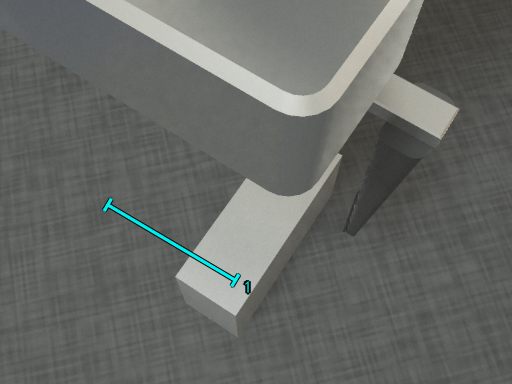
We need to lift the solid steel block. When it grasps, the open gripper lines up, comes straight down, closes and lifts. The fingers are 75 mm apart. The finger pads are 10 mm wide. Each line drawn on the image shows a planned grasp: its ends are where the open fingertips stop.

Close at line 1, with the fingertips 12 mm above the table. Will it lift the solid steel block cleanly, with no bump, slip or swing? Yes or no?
No
